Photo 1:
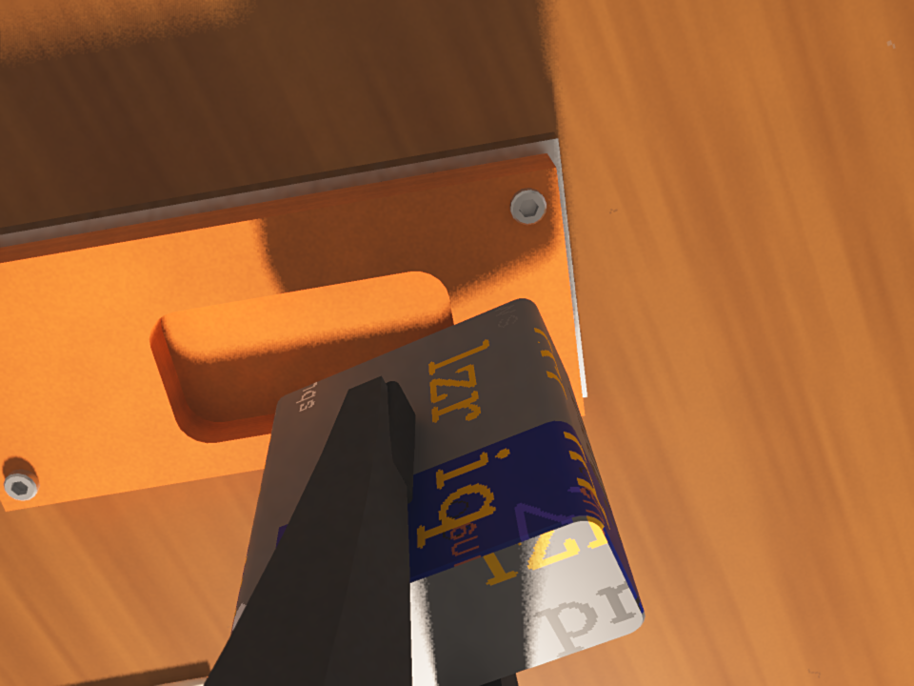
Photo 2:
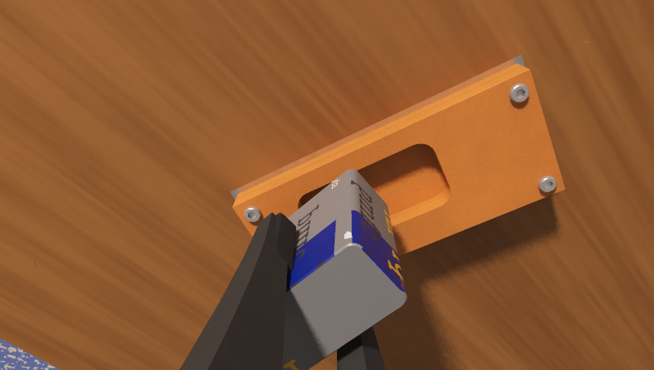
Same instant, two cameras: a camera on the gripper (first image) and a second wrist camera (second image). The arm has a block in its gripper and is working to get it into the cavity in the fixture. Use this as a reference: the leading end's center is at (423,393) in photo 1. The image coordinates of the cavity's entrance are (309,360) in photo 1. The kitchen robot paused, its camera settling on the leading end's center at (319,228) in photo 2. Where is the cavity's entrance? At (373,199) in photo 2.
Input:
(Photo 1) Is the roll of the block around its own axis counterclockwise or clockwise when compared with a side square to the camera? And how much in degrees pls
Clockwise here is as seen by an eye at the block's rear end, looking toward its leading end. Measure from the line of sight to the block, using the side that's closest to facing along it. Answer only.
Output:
22° counterclockwise

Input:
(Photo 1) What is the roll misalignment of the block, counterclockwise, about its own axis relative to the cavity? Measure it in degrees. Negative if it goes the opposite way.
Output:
+15

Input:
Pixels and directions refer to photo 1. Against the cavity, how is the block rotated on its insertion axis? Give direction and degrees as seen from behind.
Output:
Anticlockwise 15°

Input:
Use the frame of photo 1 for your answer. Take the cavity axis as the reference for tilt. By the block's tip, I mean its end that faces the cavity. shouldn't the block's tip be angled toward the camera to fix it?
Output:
no

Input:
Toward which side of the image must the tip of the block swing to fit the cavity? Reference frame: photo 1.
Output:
Right
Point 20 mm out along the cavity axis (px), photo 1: (295,415)
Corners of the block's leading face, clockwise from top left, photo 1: (274,400), (529,294), (570,386), (329,482)
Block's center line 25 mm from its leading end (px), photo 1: (428,490)
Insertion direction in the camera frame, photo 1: [-0.05, -0.42, 0.91]
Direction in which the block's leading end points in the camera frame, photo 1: [-0.06, -0.50, 0.86]
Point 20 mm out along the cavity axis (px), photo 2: (379,228)
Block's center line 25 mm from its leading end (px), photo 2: (314,266)
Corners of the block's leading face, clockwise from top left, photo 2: (252,247), (352,166), (389,208), (290,283)
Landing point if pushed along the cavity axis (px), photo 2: (320,212)
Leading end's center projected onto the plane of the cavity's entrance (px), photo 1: (422,363)
